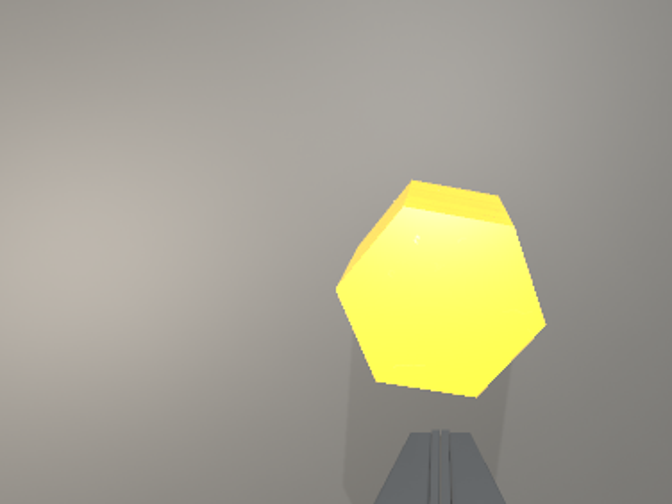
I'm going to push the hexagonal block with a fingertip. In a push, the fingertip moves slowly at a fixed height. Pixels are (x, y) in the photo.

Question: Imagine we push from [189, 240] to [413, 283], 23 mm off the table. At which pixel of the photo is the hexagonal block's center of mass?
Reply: [441, 281]

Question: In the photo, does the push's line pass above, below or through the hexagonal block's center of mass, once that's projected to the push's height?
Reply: Through it

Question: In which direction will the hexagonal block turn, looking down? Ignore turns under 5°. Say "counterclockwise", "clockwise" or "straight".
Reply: straight
